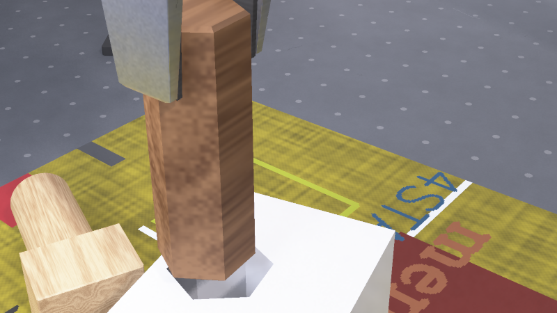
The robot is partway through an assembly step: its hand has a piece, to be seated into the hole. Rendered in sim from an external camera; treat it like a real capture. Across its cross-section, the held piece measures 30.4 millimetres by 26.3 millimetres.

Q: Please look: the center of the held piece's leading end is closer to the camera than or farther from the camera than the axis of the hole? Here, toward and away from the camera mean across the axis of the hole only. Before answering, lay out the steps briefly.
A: Tip at (206, 253), hole at (220, 266)
Gap along the axis ≈ 6.2 mm
Pushed straight in, it lands at (207, 269)
Its miss has a component of 2.2 px closer to the camera
Scale that way ≈ 2.08 px/mm
Offset = 2.2 / 2.08 = 1.1 mm
=> Closer
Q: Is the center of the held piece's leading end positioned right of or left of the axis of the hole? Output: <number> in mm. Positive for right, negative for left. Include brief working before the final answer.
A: Tip at (206, 253), hole at (220, 266)
Gap along the axis ≈ 6.2 mm
Pushed straight in, it lands at (207, 269)
Its miss has a component of 12.9 px left
Scale that way ≈ 3.19 px/mm
Offset = 12.9 / 3.19 = 4.0 mm
=> -4.0
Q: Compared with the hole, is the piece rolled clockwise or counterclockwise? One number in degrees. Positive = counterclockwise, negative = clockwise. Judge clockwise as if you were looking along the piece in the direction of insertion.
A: -9
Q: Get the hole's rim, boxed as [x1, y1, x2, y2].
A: [169, 236, 270, 299]
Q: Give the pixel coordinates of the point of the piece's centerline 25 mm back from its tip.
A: (202, 185)
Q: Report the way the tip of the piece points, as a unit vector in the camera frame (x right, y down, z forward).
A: [0.04, 0.88, 0.47]
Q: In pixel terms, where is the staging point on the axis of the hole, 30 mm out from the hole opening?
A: (216, 186)
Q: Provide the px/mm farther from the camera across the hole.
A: 2.1
